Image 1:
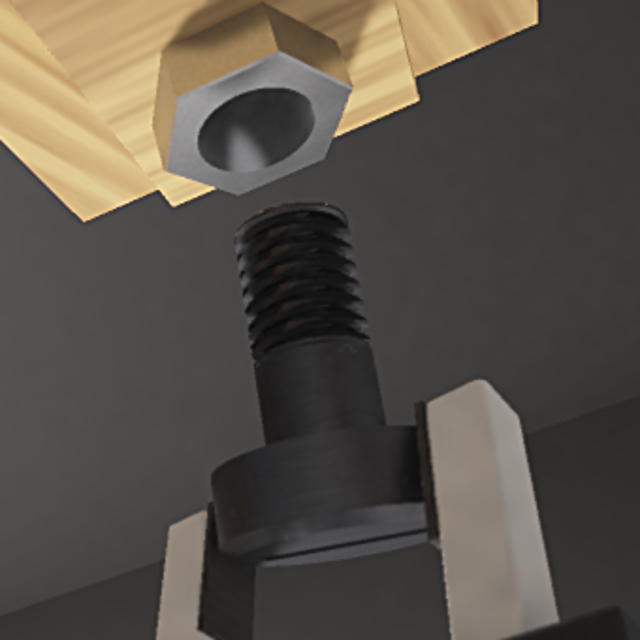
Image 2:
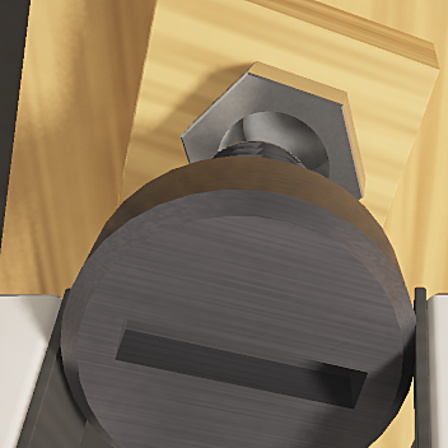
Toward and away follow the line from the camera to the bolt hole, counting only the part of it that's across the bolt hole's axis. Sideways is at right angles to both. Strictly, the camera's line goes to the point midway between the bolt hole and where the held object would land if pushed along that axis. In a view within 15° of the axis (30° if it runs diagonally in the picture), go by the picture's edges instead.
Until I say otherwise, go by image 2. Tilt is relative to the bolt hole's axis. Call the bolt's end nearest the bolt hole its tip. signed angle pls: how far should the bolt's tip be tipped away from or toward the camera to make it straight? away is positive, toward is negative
-3.8°

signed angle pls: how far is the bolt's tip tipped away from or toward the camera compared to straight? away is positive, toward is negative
+3.8°

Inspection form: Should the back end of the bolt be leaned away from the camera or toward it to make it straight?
The back end should be leaned 3.8° away from the camera.

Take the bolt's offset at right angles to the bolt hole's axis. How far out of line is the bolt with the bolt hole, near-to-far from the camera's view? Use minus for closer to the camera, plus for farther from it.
-1 mm

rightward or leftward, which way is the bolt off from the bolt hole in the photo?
leftward

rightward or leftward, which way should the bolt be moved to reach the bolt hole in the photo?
rightward

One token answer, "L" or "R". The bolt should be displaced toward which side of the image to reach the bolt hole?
R

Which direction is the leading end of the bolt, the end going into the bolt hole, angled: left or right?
left

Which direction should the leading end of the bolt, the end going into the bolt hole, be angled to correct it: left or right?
right

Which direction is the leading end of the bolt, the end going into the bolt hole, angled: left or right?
left
